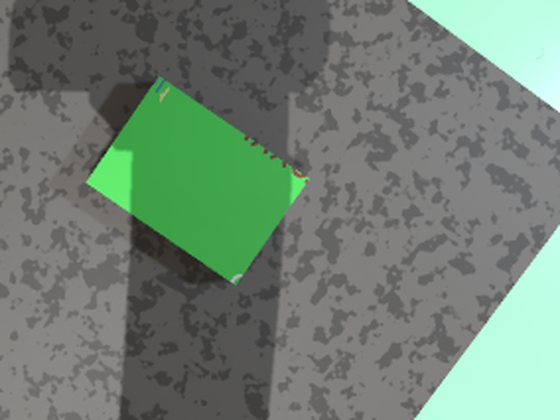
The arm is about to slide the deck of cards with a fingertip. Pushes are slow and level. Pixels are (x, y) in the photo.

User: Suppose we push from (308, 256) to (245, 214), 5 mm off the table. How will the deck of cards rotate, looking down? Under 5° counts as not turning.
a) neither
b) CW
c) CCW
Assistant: a
